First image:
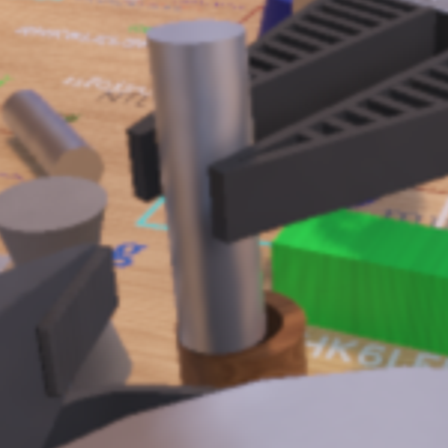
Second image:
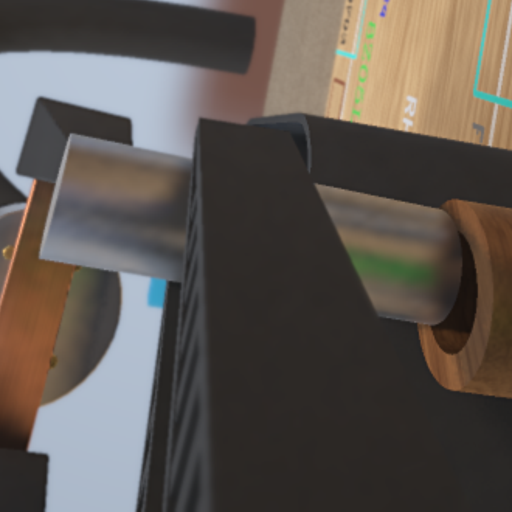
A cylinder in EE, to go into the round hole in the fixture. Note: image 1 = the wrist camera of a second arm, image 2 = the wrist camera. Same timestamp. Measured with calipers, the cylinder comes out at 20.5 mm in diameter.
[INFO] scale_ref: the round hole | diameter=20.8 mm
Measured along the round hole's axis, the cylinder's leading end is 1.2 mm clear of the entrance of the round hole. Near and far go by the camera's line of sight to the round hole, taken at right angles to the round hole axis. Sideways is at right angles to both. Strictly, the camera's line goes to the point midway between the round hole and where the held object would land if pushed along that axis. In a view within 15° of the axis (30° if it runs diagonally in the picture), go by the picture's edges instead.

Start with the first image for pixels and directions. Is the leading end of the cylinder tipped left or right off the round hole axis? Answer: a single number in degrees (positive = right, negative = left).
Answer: 1
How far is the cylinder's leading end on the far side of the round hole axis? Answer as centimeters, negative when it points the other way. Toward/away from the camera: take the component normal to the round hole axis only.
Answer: -0.50
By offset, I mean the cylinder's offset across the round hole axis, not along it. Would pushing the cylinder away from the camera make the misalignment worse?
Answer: No
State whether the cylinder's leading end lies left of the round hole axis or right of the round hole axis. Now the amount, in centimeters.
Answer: 0.45 cm left
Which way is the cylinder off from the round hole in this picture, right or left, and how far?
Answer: Left, 4.5 mm
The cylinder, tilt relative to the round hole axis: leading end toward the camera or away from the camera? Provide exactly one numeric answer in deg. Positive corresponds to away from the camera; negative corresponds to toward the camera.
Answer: -6
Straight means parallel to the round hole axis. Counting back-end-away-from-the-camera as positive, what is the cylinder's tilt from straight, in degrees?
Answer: 6 degrees
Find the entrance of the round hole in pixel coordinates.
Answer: (240, 322)
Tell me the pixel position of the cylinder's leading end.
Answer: (222, 331)
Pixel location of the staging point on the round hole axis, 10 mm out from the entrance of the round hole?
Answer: (238, 287)
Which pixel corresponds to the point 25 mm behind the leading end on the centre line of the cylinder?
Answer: (213, 235)
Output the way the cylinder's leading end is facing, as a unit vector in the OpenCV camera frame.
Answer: [0.01, 0.90, 0.43]
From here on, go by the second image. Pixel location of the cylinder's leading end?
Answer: (432, 265)
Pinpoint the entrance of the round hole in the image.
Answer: (450, 289)
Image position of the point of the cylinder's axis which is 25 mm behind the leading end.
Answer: (309, 241)
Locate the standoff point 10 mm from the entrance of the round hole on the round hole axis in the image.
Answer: (397, 281)
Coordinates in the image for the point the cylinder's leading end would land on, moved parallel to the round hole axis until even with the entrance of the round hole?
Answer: (438, 266)
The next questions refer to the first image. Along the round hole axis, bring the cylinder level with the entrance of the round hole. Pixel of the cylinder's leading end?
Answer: (222, 335)
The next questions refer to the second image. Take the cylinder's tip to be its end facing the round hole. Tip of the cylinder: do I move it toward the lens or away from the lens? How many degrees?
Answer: Toward the lens, 6°
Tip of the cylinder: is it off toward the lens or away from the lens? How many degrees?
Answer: Away from the lens, 6°
